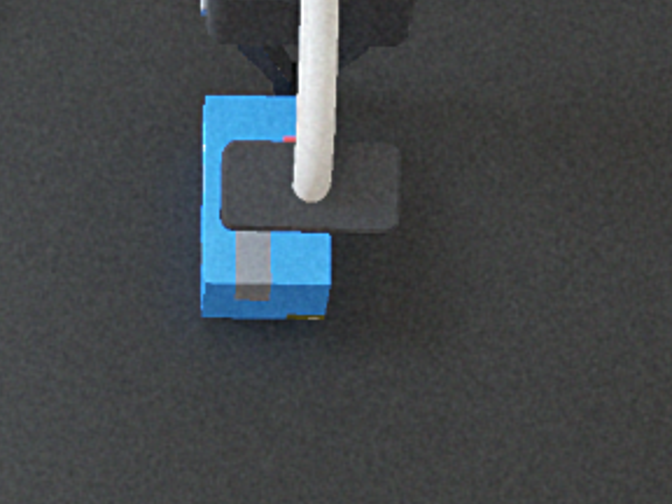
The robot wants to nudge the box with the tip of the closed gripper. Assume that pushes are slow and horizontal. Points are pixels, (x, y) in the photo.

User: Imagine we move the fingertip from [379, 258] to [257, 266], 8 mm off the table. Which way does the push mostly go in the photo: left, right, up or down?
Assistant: left

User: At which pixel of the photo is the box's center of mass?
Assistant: [264, 207]

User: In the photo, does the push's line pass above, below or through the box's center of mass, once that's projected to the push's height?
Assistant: Below it

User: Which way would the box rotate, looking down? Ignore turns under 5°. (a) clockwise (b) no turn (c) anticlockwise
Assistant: a
